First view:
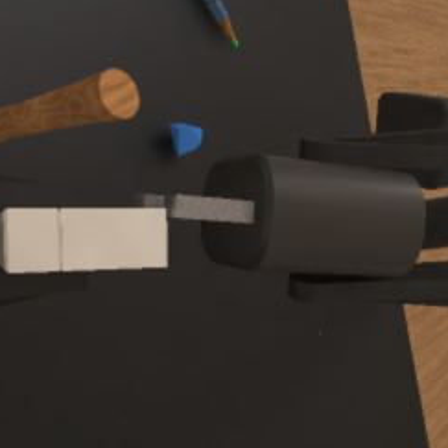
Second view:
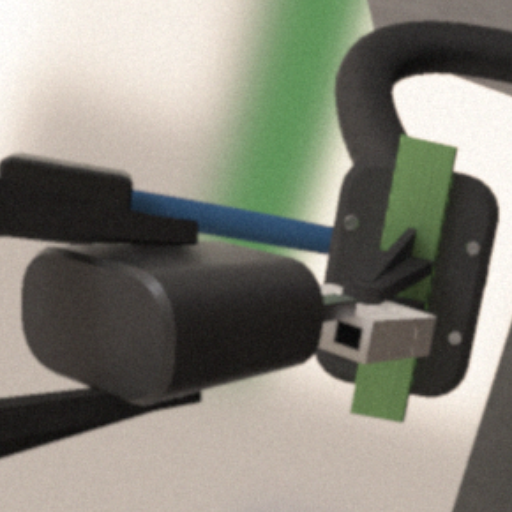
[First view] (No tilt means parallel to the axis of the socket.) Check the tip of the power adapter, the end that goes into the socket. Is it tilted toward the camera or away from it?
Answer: Toward the camera
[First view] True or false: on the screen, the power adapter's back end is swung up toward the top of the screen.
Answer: False
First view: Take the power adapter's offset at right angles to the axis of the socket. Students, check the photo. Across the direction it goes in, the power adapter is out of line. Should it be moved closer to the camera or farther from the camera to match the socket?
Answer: Farther
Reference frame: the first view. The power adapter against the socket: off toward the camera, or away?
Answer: toward the camera
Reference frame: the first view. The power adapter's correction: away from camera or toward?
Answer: Away from the camera.
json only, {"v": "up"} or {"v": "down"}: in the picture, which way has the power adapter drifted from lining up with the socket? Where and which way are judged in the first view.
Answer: {"v": "up"}
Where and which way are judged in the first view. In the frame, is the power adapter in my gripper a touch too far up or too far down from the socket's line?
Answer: up
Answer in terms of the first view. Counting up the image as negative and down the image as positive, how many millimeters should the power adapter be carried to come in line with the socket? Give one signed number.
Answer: +6 mm
